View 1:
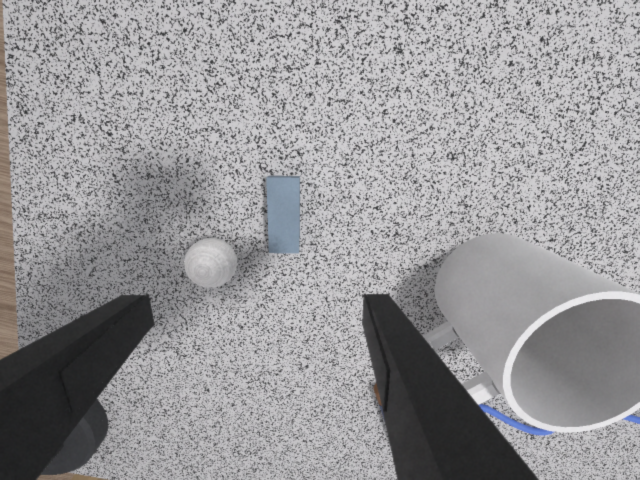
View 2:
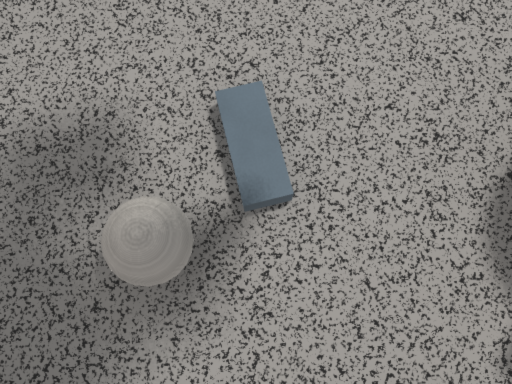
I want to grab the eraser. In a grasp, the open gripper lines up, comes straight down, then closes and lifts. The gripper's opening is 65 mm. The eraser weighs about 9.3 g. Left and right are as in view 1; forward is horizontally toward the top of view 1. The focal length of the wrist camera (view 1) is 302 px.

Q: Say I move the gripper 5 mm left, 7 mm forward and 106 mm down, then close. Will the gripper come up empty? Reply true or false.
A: true

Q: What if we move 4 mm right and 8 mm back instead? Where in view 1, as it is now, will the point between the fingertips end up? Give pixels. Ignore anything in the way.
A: [270, 330]

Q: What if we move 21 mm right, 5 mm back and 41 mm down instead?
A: [323, 270]

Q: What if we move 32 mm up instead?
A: [228, 388]

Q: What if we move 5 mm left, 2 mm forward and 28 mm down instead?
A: [258, 267]

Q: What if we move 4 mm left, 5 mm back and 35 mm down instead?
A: [265, 276]

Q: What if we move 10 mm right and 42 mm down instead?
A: [299, 259]

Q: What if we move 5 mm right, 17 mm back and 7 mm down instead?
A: [278, 341]

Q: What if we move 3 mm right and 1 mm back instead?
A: [267, 313]
